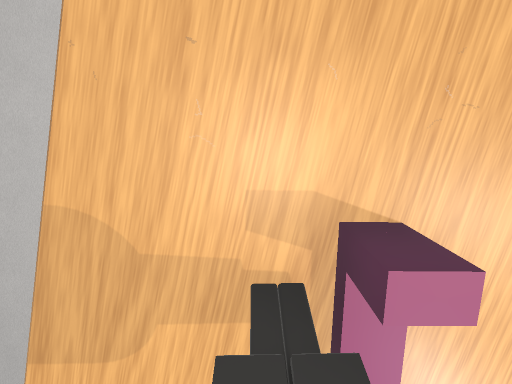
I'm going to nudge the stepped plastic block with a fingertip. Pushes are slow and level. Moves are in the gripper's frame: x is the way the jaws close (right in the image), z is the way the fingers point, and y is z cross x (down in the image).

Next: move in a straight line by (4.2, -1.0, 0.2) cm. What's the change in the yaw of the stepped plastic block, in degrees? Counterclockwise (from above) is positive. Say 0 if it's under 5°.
0

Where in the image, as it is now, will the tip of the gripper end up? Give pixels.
(366, 280)

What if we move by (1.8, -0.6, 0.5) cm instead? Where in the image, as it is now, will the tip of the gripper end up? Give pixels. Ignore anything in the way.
(314, 284)

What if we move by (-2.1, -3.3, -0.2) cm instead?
(227, 245)

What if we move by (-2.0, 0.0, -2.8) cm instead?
(229, 357)
